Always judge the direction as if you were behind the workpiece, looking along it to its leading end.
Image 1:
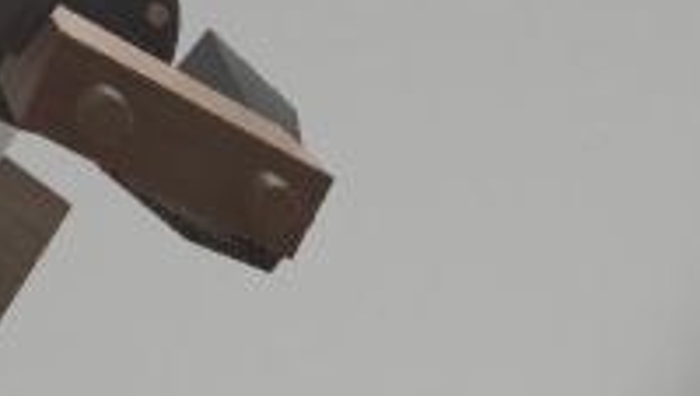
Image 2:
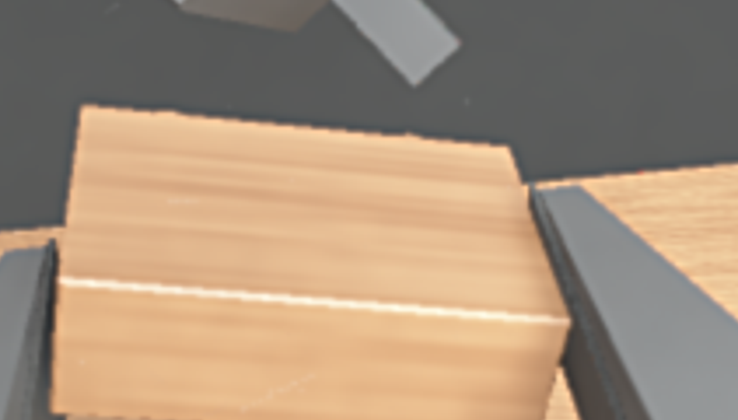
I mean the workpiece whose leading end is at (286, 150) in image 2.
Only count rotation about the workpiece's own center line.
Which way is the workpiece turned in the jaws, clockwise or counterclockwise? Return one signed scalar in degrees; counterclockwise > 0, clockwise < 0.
-14
